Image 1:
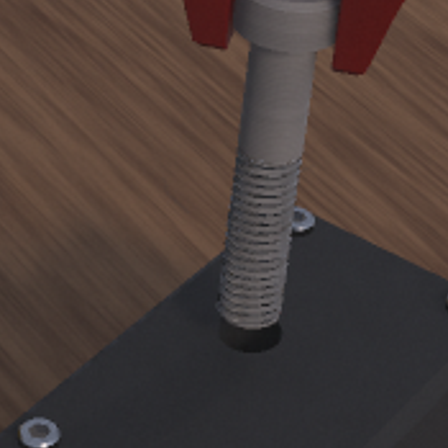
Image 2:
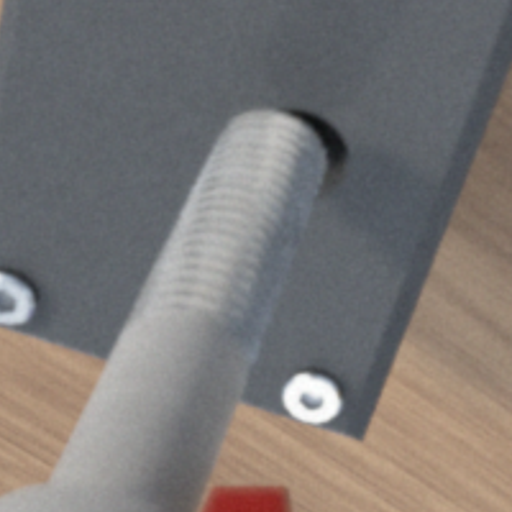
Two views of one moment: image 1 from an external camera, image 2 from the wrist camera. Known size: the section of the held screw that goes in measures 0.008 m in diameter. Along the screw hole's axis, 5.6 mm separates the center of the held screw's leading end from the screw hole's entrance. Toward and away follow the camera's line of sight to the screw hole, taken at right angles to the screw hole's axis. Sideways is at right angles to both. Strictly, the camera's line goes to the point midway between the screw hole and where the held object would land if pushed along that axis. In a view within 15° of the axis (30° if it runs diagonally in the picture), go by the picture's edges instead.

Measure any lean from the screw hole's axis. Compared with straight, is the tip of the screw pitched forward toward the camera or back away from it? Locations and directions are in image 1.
The tip is pitched forward toward the camera.

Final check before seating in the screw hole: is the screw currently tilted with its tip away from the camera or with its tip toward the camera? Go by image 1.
It is tilted with its tip 6° toward the camera.

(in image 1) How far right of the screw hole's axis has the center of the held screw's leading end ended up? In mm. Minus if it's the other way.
-0.4

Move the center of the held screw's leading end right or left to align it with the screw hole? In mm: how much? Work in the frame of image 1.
0.4 mm right

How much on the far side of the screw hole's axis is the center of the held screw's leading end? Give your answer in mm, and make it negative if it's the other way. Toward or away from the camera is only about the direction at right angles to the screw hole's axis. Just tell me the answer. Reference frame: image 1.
-3.1

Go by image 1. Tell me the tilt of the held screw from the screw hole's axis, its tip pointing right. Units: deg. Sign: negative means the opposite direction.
-1

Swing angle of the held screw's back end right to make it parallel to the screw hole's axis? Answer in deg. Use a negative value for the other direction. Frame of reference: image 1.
-1
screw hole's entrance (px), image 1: (249, 330)
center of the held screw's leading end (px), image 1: (248, 311)
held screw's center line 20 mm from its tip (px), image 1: (267, 170)
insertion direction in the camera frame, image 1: [-0.10, 0.84, 0.53]
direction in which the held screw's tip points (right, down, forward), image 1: [-0.12, 0.89, 0.45]
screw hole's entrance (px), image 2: (297, 155)
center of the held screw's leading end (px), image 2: (273, 153)
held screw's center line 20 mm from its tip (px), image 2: (197, 328)
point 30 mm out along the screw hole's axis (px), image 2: (179, 387)
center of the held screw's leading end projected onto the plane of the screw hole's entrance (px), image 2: (291, 120)
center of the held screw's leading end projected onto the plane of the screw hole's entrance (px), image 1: (244, 346)

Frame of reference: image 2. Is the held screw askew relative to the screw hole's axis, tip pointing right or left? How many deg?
3 deg left

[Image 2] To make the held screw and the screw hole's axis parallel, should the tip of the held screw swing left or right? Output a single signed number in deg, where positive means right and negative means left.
3

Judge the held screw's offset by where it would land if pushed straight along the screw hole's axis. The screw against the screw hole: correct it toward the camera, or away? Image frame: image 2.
away

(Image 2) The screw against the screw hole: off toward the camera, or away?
toward the camera

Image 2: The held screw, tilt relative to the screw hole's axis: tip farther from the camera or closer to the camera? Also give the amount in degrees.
5 deg closer
